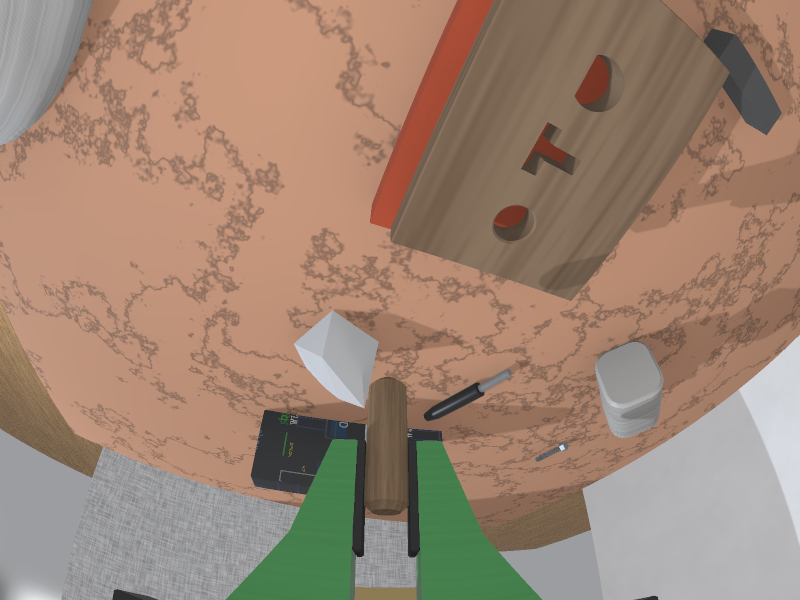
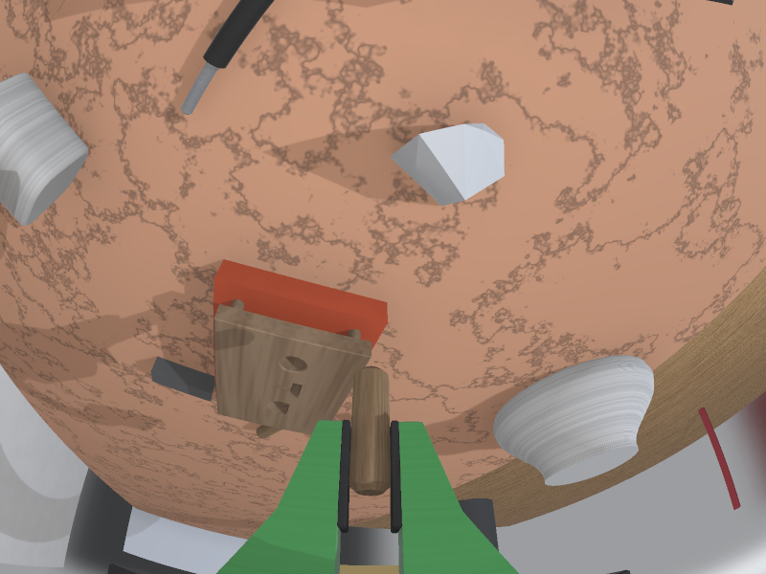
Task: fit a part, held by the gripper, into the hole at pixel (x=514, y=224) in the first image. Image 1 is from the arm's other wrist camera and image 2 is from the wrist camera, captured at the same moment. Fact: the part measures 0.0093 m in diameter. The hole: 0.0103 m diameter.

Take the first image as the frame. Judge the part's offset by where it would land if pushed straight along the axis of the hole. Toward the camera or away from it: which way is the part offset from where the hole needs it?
Away
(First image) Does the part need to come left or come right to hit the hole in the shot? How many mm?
Right, 37 mm
